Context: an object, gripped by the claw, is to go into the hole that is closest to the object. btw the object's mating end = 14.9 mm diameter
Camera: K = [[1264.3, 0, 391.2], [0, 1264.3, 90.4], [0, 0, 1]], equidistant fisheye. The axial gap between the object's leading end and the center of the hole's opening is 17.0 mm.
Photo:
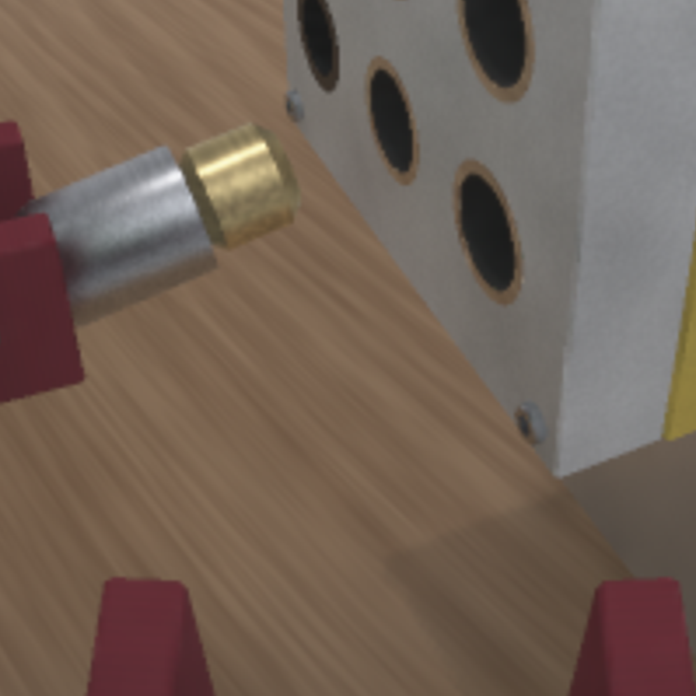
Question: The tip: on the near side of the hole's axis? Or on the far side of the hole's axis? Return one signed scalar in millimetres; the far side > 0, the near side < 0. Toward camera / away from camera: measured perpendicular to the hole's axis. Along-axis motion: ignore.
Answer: -2
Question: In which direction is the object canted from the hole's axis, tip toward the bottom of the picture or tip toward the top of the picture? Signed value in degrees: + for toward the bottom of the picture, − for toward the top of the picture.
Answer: -9.3
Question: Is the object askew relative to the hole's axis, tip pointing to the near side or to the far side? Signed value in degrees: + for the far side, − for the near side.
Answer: -6.2
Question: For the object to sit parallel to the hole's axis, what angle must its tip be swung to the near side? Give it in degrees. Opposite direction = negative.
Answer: -6.2
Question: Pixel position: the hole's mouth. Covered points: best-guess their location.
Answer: (391, 121)
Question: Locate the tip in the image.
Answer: (285, 166)
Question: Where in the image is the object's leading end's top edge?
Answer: (270, 131)
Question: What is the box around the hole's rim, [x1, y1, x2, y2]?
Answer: [370, 68, 413, 173]
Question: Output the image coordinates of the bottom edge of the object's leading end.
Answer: (300, 201)
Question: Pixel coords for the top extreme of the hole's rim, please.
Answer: (378, 69)
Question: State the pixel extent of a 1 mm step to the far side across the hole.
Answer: 2.4
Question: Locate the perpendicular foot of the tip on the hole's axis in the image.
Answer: (278, 148)
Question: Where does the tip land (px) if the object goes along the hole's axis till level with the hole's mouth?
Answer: (399, 138)
